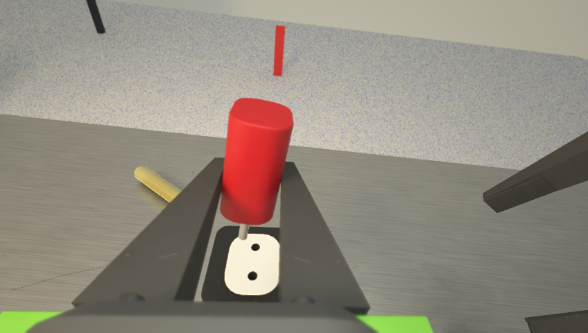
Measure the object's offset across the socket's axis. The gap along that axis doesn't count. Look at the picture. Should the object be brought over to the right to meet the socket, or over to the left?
right
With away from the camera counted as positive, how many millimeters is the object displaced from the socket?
3 mm
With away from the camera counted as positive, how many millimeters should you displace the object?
-3 mm
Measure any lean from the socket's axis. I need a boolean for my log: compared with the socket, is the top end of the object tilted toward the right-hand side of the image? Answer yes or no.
yes
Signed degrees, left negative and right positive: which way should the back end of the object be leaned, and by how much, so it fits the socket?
-8°
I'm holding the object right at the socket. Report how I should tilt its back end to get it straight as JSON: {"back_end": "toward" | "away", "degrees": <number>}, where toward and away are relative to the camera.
{"back_end": "toward", "degrees": 9}
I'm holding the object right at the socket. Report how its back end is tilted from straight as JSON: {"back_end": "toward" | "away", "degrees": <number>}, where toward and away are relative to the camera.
{"back_end": "away", "degrees": 9}
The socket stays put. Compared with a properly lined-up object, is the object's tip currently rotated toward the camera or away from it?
The tip is rotated 9° toward the camera.
